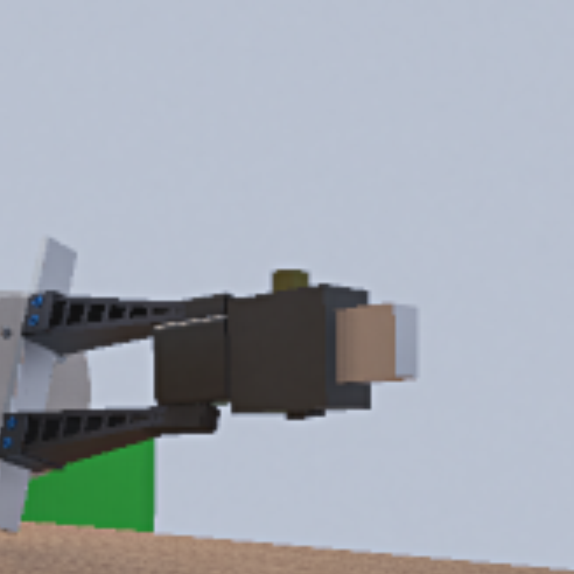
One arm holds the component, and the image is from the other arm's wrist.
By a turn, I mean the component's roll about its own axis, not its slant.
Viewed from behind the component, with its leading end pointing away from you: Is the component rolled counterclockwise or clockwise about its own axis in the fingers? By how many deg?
18° clockwise

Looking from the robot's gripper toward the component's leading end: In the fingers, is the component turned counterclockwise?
No

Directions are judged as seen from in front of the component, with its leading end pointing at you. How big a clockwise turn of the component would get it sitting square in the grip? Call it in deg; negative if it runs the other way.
18
